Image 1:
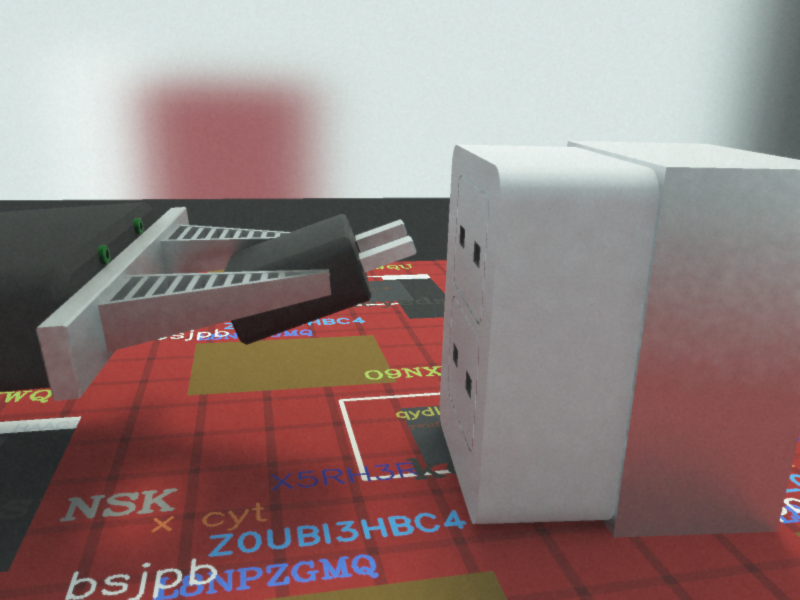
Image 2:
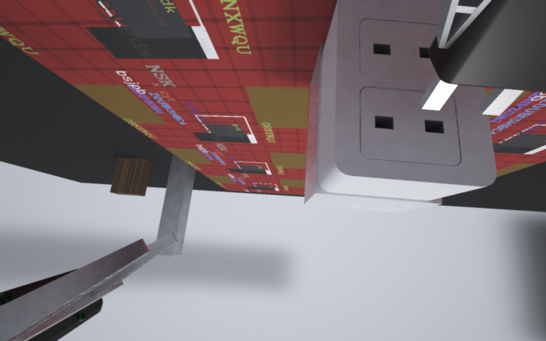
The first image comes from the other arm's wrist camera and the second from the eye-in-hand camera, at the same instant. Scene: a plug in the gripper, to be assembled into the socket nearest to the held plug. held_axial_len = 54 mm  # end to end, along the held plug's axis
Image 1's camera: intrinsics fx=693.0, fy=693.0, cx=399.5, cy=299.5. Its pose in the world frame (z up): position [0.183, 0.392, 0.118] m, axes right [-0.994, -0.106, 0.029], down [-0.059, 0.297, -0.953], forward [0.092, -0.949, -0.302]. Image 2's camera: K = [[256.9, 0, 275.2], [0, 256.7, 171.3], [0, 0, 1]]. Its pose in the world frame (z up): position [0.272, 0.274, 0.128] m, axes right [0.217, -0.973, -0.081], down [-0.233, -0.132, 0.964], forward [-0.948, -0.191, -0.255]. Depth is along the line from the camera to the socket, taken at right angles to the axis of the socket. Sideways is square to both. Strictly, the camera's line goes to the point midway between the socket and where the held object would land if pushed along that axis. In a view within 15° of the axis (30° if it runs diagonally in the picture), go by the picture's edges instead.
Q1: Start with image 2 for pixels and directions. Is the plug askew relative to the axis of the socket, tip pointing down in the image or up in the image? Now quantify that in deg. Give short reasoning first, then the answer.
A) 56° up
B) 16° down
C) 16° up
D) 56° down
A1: Tip at [458, 109]
30 mm back along its center line: [524, 26]
If it were straight, that would be at [538, 53]
The difference has a component of 31.1 px up in the image
At about 3.82 px/mm, that's 31.1 / 3.82 = 8.1 mm
Its back end leans asin(8.1 / 30) = 16° that way, so its tip points down in the image
Answer: B
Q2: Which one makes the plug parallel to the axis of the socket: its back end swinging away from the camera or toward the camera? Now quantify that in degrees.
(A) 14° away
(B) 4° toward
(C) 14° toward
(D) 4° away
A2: C
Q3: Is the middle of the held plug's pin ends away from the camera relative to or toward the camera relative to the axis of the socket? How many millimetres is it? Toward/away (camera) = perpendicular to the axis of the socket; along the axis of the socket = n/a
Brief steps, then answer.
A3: Image 2: tip at [458, 109], socket at [409, 124]
Image 1: tip at [408, 235], socket at [469, 245]
Let g be the gap along the axis, d the offset away from image 2's camera, and s the offset downward in image 2
s ≈ 6.9 mm
In image 2 it looks 15.2 mm out along the axis: 0.6 g + 0.8 d - 0.04 s = 15.2
In image 1 it looks 17.7 mm out along the axis: 0.98 g + 0.17 d + 0.09 s = 17.7
Solving: g = 16.2 mm, d = 7.2 mm
Answer: 7.2 mm away
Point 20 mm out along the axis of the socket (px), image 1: [398, 244]
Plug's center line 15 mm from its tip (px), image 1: [361, 252]
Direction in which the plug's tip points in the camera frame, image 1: [0.94, -0.34, -0.01]
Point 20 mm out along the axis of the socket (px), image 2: [438, 100]
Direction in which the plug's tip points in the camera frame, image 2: [-0.04, 0.58, 0.81]
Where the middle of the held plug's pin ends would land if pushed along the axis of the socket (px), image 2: [431, 127]
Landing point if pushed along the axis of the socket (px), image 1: [462, 235]
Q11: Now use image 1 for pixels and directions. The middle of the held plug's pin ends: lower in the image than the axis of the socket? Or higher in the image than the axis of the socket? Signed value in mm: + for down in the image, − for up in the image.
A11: -2.7
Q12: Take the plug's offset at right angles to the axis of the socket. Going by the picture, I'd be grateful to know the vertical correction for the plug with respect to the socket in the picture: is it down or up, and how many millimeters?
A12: Down, 2.7 mm
